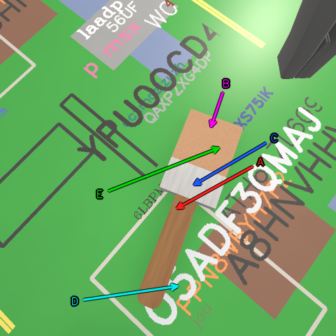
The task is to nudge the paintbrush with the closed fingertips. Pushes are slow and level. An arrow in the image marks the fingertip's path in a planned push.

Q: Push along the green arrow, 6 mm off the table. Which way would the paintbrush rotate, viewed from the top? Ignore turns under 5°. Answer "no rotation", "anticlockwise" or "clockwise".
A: clockwise
